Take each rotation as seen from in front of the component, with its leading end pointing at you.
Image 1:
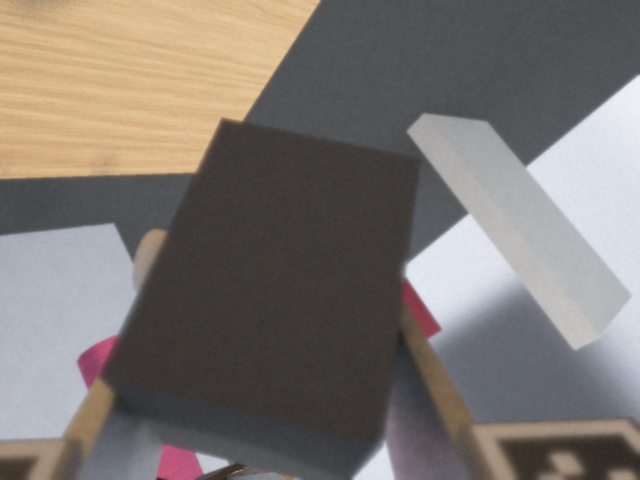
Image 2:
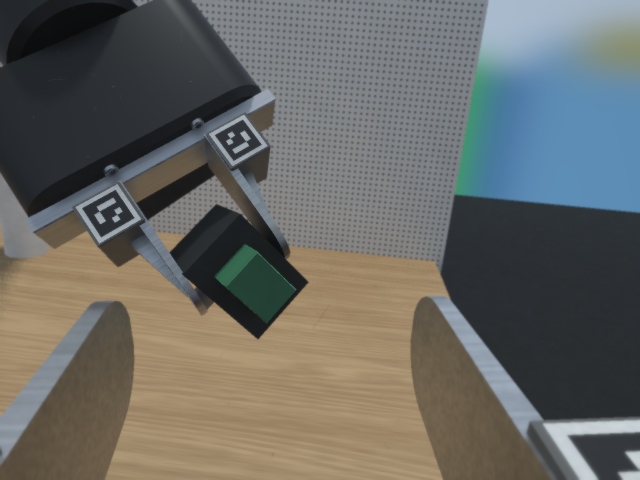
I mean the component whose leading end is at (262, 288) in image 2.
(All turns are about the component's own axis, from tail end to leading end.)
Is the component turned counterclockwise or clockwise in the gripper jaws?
Counterclockwise
